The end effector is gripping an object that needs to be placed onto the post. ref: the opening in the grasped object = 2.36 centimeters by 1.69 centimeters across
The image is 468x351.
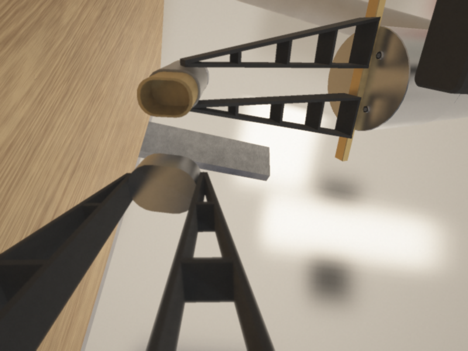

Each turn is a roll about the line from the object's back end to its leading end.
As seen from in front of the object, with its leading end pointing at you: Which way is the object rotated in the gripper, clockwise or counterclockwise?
counterclockwise
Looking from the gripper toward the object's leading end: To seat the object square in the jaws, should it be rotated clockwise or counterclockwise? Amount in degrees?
counterclockwise, 7°
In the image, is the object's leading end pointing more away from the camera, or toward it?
away
